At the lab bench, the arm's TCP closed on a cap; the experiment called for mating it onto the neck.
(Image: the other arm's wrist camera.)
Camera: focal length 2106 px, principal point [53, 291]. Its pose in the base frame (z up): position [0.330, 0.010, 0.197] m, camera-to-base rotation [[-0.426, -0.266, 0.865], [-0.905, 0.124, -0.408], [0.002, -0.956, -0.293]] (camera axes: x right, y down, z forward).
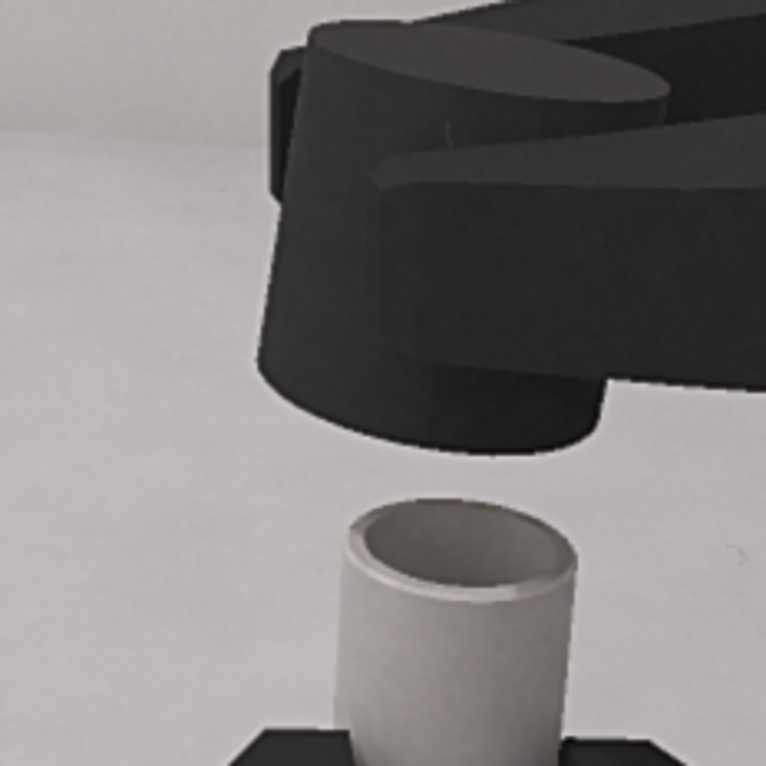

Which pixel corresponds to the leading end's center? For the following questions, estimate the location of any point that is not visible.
[424, 392]
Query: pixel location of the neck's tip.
[459, 544]
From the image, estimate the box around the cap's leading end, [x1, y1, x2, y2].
[256, 334, 597, 458]
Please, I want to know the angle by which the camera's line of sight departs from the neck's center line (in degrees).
65 deg
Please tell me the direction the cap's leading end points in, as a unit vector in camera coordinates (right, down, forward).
[-0.12, 0.95, 0.30]
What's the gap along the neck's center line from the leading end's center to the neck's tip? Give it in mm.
6.6 mm
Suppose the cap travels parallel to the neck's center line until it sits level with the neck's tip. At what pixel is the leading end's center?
[417, 511]
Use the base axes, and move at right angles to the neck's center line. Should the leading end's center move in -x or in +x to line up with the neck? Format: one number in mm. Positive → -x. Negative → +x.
+4.2
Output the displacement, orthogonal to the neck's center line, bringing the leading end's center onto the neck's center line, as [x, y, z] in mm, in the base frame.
[-4.2, 0.3, -0.1]
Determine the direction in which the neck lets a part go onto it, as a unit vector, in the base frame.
[0.03, -0.01, -1.00]
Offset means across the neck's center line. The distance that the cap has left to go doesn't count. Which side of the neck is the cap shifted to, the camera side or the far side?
The far side, 3.6 mm.
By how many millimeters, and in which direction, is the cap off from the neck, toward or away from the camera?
3.6 mm away from the camera
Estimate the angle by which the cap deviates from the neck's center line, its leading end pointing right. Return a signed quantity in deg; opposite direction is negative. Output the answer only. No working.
-6
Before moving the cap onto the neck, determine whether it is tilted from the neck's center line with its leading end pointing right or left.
Left
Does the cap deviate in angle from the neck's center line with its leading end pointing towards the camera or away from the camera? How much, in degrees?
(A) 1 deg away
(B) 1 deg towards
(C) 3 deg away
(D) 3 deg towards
D
